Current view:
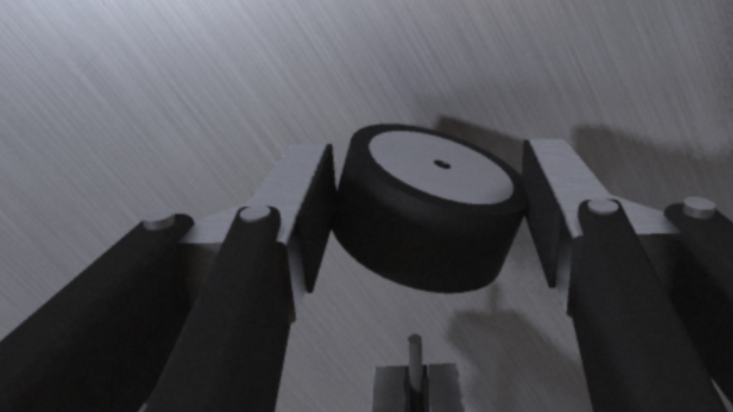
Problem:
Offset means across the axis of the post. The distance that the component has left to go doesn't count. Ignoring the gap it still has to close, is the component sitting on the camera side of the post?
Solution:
No

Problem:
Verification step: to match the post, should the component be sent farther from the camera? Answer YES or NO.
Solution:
NO

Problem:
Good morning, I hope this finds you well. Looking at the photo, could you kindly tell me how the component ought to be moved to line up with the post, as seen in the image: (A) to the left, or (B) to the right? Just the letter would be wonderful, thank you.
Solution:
A

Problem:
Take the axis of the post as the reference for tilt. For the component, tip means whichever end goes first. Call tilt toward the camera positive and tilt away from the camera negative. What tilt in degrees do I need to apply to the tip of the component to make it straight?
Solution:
-4°

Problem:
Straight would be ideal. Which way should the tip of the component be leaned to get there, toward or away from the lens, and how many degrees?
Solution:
Away from the lens, 4°

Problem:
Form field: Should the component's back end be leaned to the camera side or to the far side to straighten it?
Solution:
The back end should be leaned 4° to the camera side.

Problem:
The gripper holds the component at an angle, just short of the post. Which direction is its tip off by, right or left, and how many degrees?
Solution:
Left, 18 degrees

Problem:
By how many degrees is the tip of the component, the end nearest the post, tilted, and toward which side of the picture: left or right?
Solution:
18° to the left
